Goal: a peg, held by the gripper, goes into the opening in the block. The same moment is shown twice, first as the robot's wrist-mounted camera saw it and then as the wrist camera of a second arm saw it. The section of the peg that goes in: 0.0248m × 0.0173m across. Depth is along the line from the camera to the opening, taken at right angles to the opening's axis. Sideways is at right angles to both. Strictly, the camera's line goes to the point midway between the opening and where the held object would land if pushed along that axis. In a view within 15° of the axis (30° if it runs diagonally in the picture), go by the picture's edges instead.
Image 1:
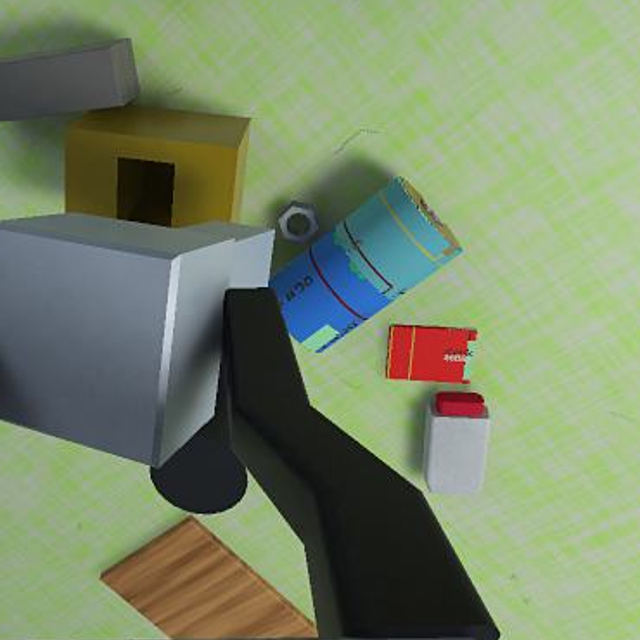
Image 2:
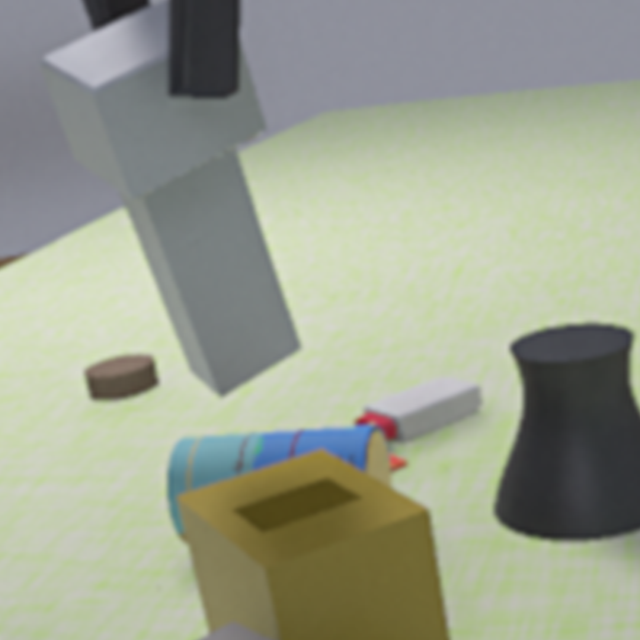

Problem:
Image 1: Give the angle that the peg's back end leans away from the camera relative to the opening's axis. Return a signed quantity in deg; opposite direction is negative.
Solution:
-9
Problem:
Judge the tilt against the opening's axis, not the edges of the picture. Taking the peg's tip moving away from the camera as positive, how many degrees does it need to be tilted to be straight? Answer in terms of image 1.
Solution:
-9°
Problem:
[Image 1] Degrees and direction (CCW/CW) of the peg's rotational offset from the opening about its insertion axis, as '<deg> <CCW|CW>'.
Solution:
2 CCW
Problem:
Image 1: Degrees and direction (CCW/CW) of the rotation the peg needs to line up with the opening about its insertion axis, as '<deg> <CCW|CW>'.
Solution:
2 CW
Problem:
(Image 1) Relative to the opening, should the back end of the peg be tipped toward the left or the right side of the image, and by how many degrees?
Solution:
Toward the right side, 18 degrees
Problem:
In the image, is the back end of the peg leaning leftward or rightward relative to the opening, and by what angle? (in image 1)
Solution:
Leftward, 18°
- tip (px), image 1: (240, 268)
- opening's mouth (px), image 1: (144, 199)
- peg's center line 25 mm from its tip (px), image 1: (208, 281)
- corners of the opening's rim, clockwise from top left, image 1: (117, 156), (175, 163), (170, 240), (115, 232)
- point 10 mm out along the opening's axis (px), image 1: (136, 209)
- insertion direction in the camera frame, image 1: [0.18, -0.40, 0.90]
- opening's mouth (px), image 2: (296, 503)
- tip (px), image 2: (246, 360)
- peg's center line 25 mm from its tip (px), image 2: (215, 279)
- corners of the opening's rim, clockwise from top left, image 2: (231, 509), (327, 477), (362, 497), (262, 533)
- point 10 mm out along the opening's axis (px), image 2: (288, 464)
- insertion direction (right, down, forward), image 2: [0.11, 0.95, 0.30]
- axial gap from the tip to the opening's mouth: 26.5 mm
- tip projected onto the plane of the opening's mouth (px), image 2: (264, 458)
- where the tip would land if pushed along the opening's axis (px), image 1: (249, 233)
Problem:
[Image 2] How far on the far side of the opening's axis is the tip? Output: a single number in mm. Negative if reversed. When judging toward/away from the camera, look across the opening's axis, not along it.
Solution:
34.7
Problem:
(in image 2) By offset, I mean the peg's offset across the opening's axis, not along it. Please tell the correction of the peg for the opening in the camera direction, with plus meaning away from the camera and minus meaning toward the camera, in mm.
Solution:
-34.7 mm
